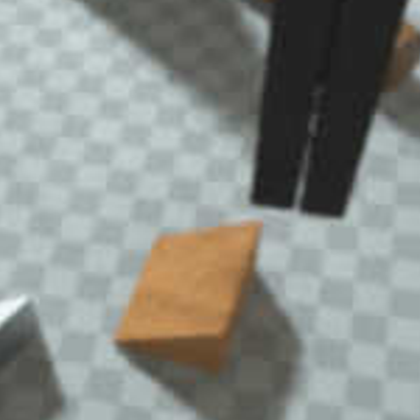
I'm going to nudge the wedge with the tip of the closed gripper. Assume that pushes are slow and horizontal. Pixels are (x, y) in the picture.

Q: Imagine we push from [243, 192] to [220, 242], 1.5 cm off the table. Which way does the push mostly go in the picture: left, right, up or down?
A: down

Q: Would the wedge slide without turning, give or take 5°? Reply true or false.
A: true
